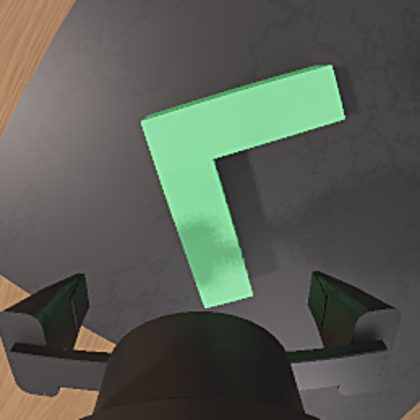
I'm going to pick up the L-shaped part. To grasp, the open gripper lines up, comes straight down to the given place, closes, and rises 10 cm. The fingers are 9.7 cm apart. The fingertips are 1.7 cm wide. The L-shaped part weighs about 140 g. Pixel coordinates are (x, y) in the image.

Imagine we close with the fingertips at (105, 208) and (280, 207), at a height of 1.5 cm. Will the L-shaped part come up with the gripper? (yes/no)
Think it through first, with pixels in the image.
Way in: clear.
The fingers overlap it by 1.6 cm from their tips.
Width at the pads: 3.2 cm
Once gripped, the pads press on it head-on.
Weight: about 140 g
Center of mass: (226, 169), 2.6 cm horizontally from the middle of where it's gripped
The pads can hold that.
Answer: yes
